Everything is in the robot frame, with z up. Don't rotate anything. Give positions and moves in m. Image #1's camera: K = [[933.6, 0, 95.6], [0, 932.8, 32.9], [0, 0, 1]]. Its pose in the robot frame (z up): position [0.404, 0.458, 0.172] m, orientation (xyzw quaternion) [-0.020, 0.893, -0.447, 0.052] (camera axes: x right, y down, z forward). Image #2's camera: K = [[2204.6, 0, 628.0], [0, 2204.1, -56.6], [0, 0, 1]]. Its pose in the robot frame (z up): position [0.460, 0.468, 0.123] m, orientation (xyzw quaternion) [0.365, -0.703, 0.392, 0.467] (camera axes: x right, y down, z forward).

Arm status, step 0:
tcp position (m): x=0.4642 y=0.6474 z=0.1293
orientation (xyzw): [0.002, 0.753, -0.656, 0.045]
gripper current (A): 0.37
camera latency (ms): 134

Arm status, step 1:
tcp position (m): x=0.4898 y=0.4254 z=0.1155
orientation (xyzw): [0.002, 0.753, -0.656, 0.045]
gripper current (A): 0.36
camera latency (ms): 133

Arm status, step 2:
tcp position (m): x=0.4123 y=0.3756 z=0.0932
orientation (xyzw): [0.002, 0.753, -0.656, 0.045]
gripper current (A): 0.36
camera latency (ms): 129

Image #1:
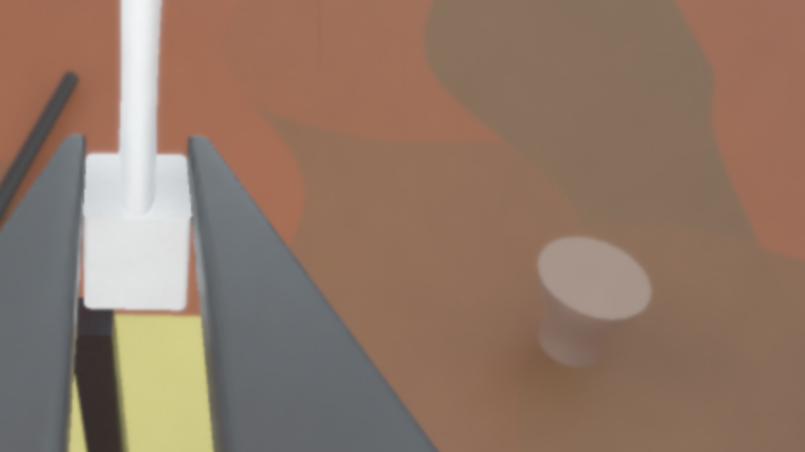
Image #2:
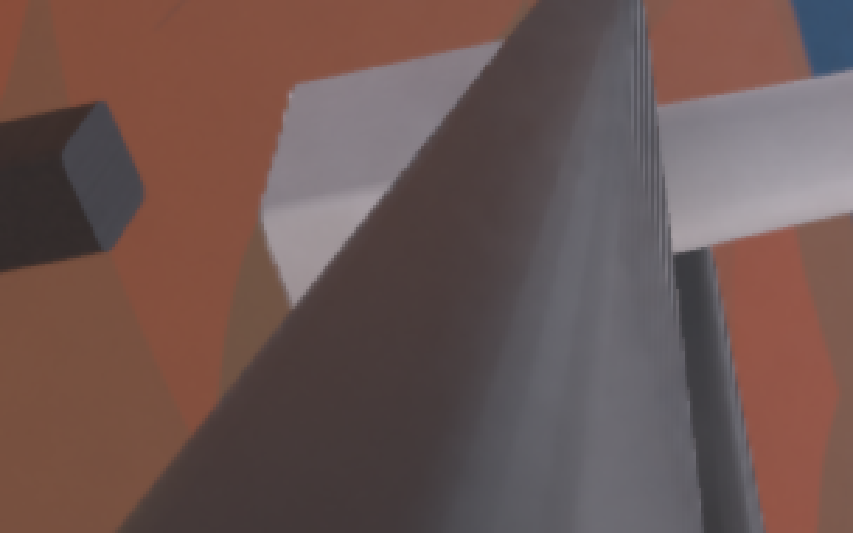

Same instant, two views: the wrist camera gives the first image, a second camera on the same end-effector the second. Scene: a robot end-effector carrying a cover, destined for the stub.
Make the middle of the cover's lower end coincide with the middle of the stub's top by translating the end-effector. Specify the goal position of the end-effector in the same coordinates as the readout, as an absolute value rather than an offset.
x=0.4184 y=0.3756 z=0.0847
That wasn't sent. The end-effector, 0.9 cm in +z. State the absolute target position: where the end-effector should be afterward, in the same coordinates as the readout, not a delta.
x=0.4123 y=0.3756 z=0.1022
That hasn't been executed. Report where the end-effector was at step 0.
x=0.4642 y=0.6474 z=0.1293
